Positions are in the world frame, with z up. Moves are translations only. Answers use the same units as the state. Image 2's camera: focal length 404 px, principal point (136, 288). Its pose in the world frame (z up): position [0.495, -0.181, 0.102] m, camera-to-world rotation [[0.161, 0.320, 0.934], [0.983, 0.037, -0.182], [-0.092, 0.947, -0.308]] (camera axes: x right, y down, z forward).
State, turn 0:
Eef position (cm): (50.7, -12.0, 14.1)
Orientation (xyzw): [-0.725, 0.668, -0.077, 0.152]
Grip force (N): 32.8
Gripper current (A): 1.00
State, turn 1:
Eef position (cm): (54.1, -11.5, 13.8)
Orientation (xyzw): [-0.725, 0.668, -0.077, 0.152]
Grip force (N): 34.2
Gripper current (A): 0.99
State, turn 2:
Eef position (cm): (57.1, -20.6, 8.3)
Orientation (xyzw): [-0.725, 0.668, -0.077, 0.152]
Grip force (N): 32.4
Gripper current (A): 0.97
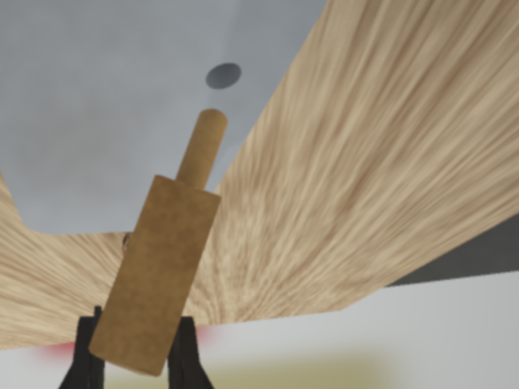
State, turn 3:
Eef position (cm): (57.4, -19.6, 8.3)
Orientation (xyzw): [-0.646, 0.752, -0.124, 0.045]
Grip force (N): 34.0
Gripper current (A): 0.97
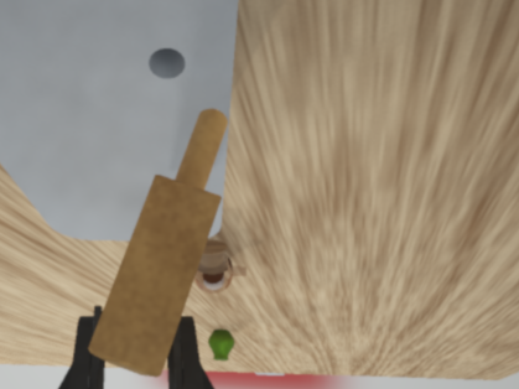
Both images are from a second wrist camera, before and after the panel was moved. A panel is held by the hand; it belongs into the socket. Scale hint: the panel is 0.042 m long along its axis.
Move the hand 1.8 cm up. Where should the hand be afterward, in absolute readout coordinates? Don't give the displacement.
(57.4, -19.6, 10.1)

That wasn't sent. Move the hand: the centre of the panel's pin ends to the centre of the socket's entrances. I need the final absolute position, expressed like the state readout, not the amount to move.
(57.2, -19.9, 7.7)

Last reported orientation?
[-0.646, 0.752, -0.124, 0.045]
